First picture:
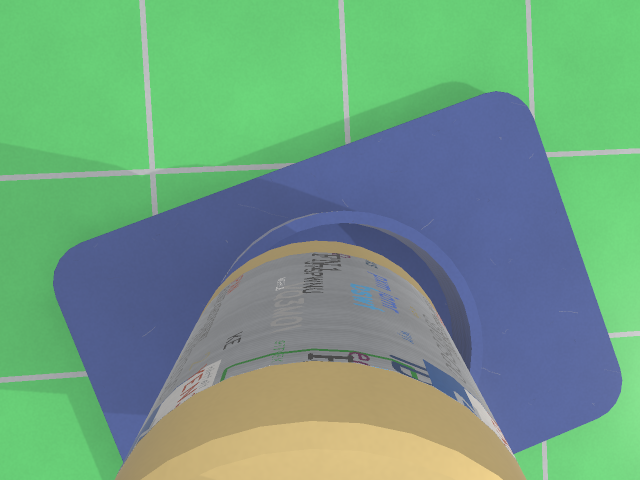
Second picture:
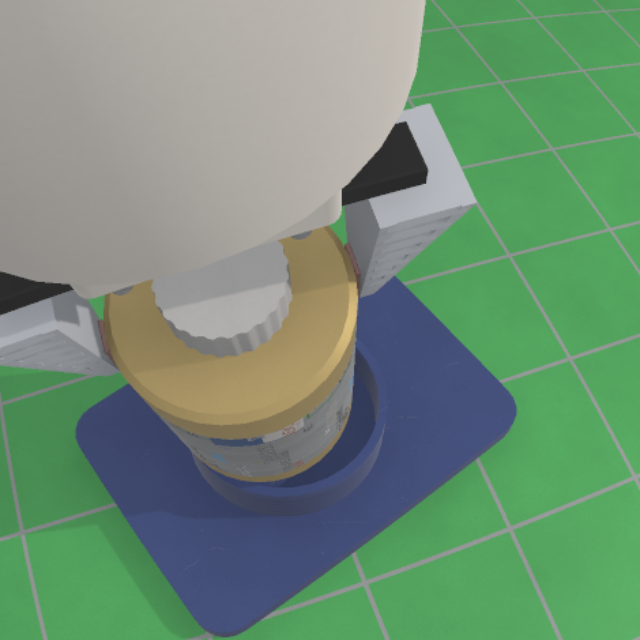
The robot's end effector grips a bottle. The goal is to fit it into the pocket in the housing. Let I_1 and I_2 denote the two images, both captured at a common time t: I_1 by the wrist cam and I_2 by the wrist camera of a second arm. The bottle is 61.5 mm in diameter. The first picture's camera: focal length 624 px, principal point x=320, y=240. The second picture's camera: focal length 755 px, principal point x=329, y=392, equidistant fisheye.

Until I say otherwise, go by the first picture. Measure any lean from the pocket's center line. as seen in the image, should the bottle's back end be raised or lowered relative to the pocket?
it should be raised.
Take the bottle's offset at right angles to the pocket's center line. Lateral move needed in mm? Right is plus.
7.4 mm
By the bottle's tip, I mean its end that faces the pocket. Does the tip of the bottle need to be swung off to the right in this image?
No.
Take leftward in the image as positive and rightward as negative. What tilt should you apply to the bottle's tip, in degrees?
5.5°
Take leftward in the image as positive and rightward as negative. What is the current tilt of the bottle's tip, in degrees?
-5.5°
